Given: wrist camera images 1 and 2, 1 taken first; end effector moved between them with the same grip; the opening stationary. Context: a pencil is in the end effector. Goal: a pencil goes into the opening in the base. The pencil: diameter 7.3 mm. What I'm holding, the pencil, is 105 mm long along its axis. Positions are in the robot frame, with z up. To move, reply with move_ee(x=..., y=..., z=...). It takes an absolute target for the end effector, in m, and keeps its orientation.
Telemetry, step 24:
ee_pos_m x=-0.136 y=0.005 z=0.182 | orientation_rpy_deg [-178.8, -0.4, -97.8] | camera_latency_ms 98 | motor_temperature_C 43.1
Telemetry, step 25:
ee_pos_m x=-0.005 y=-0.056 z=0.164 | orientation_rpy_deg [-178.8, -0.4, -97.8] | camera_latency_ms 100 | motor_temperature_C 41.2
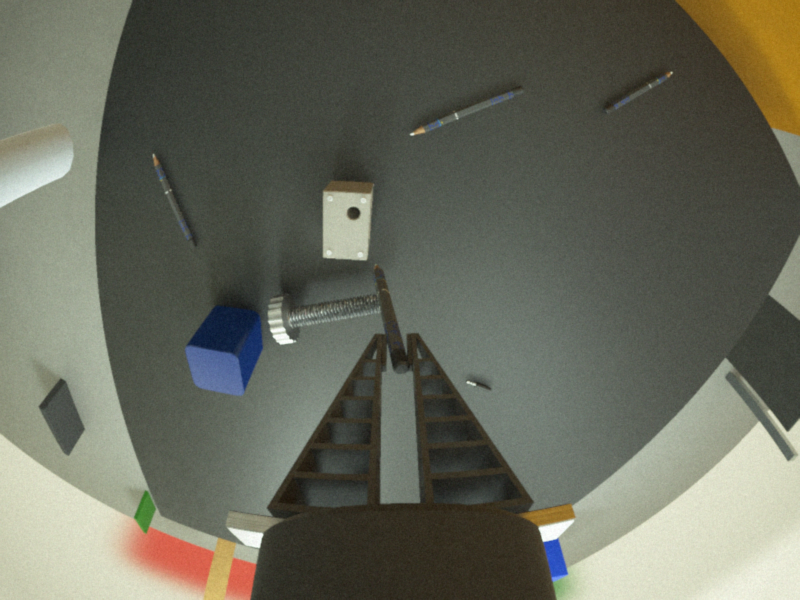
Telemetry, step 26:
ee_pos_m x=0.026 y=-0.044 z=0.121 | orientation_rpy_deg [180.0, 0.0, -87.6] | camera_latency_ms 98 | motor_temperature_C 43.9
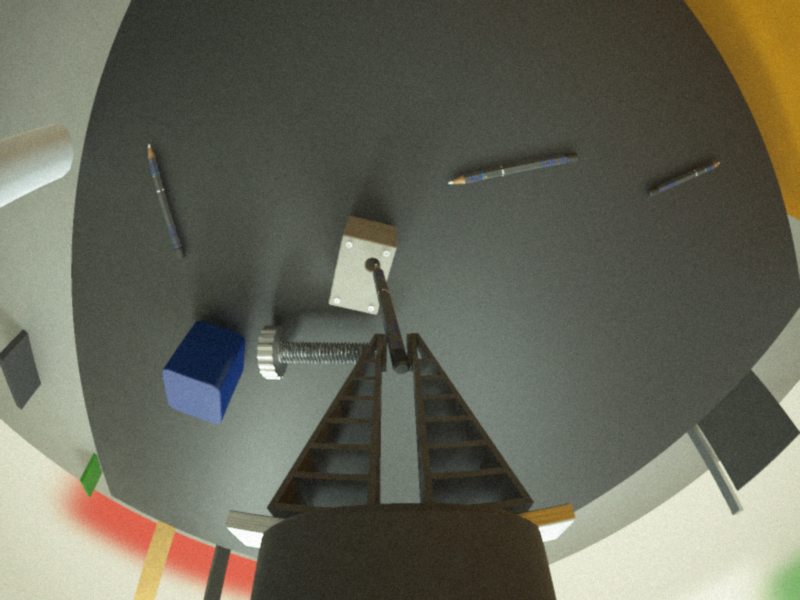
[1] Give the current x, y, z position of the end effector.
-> x=0.026 y=-0.044 z=0.121
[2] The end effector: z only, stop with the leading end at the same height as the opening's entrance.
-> move_ee(x=0.026, y=-0.044, z=0.119)
